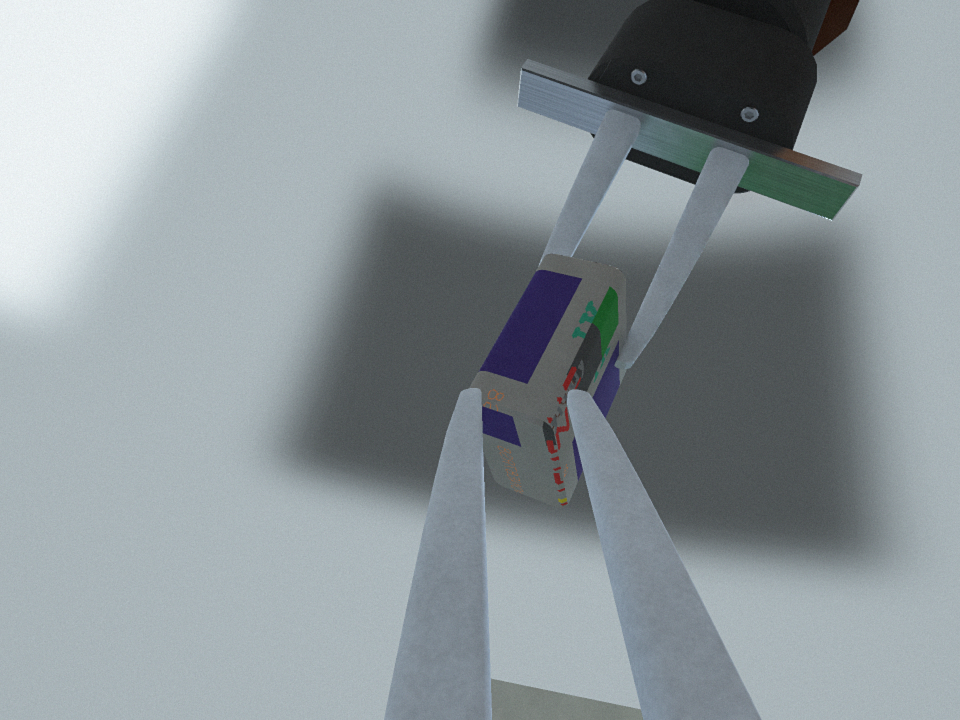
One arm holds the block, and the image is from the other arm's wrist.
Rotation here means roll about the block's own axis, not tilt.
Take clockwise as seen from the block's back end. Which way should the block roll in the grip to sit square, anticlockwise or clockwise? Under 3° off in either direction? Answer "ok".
anticlockwise
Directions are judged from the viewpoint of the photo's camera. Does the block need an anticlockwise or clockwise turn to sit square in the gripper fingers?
clockwise
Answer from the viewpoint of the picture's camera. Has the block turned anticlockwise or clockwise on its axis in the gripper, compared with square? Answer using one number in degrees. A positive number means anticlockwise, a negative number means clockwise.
14
